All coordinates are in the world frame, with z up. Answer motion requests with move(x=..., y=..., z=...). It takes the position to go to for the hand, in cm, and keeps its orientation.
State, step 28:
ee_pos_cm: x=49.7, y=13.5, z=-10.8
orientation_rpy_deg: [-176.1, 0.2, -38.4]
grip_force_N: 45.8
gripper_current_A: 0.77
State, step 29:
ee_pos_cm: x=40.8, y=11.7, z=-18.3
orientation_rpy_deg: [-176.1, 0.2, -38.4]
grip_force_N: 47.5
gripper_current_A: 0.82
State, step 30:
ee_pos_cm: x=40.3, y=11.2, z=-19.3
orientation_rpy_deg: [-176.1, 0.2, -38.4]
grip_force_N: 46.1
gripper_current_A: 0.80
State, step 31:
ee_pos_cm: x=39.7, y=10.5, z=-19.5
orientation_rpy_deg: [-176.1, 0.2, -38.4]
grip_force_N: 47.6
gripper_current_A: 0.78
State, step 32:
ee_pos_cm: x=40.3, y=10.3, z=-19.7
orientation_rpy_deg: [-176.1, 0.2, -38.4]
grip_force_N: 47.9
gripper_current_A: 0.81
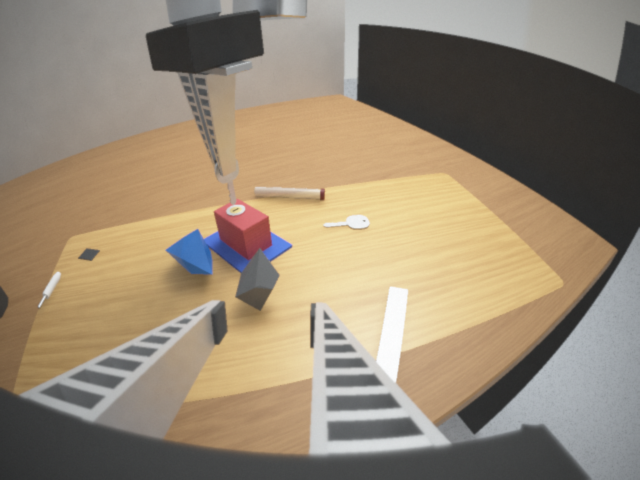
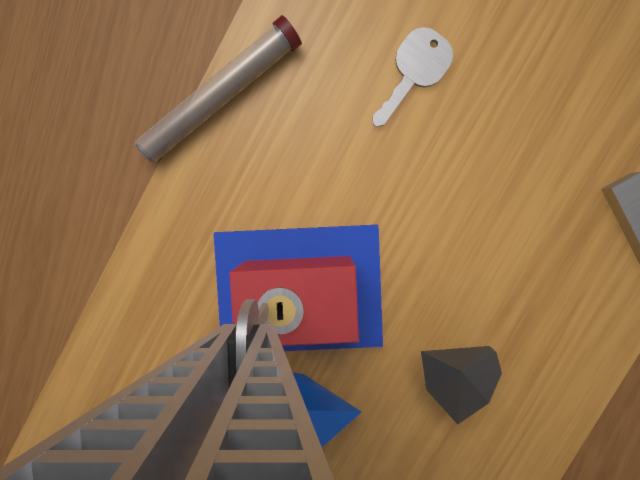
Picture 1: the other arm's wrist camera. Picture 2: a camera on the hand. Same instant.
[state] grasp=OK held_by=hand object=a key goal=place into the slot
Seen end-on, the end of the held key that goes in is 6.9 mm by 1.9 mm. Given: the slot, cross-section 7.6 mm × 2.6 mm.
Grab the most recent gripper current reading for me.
0.81 A
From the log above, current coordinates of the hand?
x=40.3, y=10.3, z=-19.7
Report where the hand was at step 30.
x=40.3, y=11.2, z=-19.3
